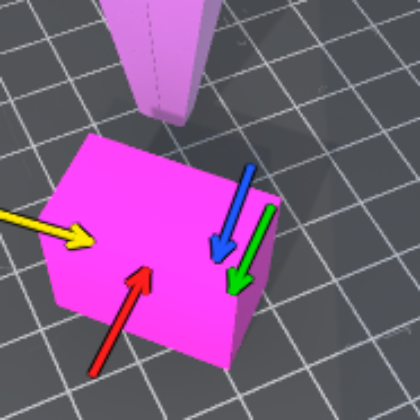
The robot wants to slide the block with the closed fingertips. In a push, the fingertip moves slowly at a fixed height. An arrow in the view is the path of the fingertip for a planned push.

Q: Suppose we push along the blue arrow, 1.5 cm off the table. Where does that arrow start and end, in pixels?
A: From (251, 167) to (217, 258)

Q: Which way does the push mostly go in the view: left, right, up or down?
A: down

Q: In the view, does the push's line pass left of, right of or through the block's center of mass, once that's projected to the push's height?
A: Right of it

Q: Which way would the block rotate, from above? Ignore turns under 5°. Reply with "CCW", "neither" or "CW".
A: CW
